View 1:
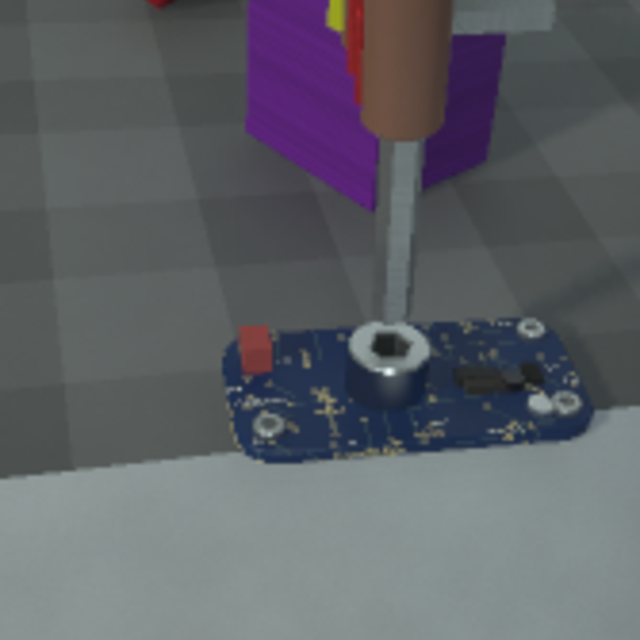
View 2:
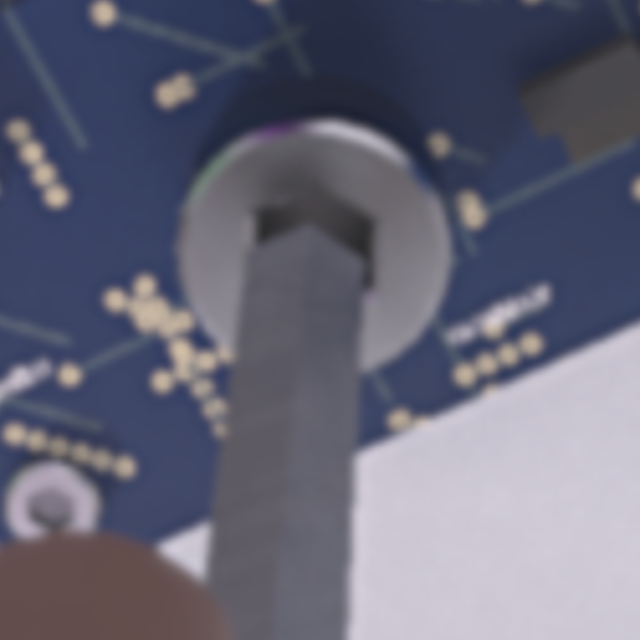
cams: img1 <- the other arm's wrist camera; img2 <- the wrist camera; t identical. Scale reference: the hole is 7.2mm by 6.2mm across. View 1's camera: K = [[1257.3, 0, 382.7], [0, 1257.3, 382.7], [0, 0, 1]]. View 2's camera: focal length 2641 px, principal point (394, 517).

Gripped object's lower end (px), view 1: (391, 314)
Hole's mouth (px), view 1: (389, 344)
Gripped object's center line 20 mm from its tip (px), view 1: (397, 218)
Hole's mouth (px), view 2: (313, 256)
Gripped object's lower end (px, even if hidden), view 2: (303, 282)
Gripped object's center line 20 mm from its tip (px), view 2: (284, 490)
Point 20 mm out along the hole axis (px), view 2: (305, 407)
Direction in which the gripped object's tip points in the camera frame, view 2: [0.01, -0.52, 0.86]
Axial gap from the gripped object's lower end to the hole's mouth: 5.8 mm
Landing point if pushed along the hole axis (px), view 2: (305, 243)
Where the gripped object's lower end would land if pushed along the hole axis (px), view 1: (388, 342)
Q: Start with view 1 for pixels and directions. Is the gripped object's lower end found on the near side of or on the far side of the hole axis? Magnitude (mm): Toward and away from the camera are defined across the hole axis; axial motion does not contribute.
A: Far side, 0.7 mm
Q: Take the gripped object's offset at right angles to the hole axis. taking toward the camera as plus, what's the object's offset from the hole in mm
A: -0.7 mm
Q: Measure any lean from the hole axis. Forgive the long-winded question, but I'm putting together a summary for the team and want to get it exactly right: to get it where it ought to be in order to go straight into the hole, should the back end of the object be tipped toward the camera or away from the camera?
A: Away
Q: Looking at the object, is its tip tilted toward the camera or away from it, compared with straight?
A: away
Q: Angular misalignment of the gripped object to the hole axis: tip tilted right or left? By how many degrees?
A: Right, 2.2°
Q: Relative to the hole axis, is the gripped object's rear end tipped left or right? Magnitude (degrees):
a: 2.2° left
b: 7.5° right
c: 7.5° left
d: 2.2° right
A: a
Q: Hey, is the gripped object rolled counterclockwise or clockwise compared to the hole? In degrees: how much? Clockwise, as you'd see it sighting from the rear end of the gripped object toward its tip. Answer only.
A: Clockwise, 2.5°
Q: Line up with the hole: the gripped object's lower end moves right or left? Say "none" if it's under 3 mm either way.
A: none
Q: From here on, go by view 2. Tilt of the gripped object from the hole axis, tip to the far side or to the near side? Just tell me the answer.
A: Near side
